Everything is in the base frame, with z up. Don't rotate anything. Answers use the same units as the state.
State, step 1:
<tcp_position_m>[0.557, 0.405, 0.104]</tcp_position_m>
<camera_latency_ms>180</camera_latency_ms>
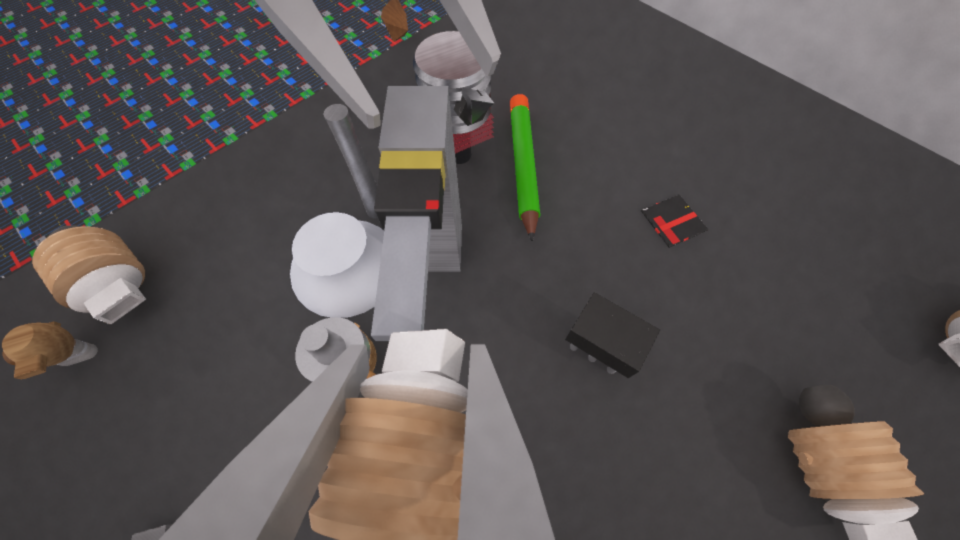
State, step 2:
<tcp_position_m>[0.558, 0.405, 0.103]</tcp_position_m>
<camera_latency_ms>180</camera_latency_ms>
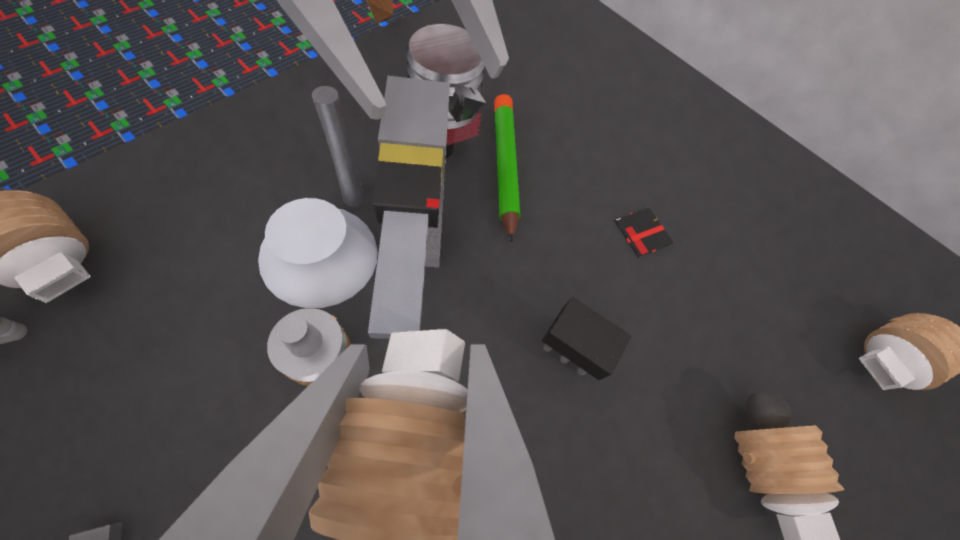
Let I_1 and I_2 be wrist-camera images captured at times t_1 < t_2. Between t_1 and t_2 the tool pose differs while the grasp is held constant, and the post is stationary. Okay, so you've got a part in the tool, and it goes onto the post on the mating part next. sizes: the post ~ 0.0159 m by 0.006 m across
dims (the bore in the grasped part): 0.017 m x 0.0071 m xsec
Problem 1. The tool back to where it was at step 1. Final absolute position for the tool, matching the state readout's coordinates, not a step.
[0.557, 0.405, 0.104]
